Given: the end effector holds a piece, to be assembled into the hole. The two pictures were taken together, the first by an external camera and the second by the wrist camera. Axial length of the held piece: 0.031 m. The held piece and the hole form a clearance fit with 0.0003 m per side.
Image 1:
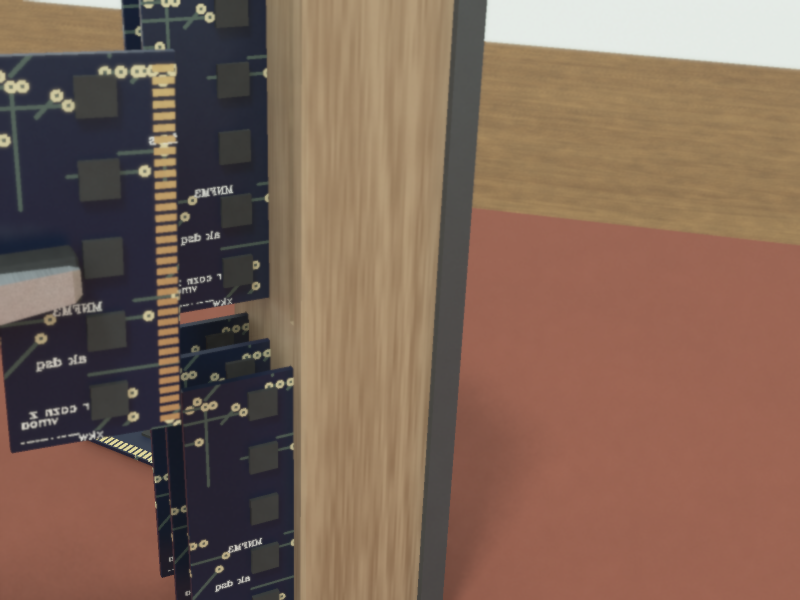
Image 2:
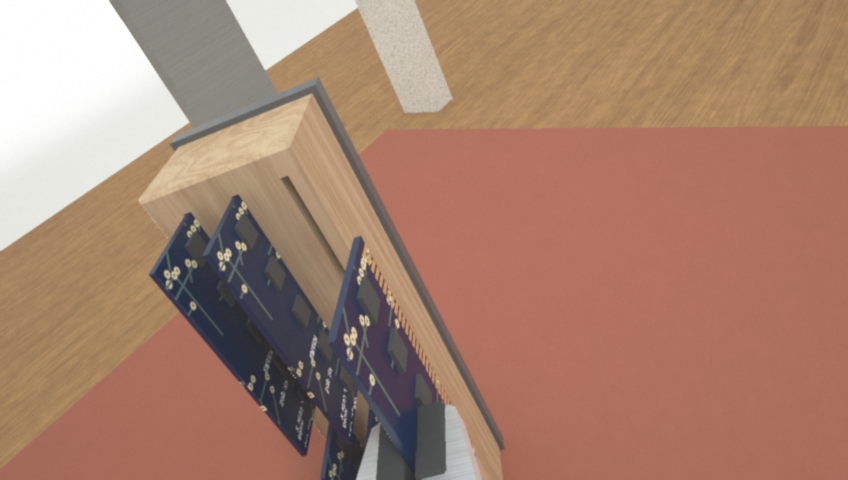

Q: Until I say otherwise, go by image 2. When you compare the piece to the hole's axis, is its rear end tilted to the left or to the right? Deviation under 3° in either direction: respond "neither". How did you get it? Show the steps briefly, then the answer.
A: Leading end at (422, 355)
30 mm back along its center line: (414, 466)
If it were straight, that would be at (421, 468)
The difference has a component of 7.0 px to the left
At about 5.2 px/mm, that's 7.0 / 5.2 = 1.3 mm
Its rear end leans asin(1.3 / 30) = 2° that way, so its leading end points to the right
So: neither

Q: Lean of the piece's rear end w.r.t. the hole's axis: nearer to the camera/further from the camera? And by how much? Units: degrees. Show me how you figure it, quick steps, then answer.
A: If it were straight, the piece would be seen about 46° from end-on
It's seen about 45° from end-on
Its rear end leans 46 - 45 = 1° nearer to the camera, so its leading end points further from the camera
So: 1° nearer

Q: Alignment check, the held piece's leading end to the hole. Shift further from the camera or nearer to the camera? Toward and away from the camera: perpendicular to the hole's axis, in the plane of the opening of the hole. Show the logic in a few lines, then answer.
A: Image 2: leading end at (422, 355), hole at (348, 282)
Image 1: leading end at (177, 250), hole at (291, 165)
Let g be the gap along the axis, d the offset away from image 2's camera, and s the offset to the right in image 2
s ≈ 20.2 mm
In image 2 it looks 14.0 mm out along the axis: 0.63 g + 0.77 d - 0.07 s = 14.0
In image 1 it looks 21.7 mm out along the axis: 0.93 g + 0.27 d - 0.24 s = 21.7
Solving: g = 29.8 mm, d = -4.4 mm
So: further

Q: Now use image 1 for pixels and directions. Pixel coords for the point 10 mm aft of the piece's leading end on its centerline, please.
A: (120, 256)

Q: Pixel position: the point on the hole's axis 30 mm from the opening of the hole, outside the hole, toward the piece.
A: (142, 183)

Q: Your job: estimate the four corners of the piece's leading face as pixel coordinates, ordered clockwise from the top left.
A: (173, 57), (176, 59), (181, 417), (179, 413)

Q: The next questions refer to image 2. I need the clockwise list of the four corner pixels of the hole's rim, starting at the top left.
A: (282, 181), (289, 178), (400, 363), (394, 365)

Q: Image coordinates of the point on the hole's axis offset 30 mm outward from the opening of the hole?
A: (334, 362)

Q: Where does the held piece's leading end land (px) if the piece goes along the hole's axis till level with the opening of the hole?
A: (422, 276)

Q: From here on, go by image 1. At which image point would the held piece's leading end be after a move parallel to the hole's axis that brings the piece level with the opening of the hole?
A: (331, 227)

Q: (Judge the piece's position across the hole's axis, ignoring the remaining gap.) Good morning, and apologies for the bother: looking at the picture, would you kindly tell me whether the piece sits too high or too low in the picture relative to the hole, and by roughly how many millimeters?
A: Too low, by 12.8 mm
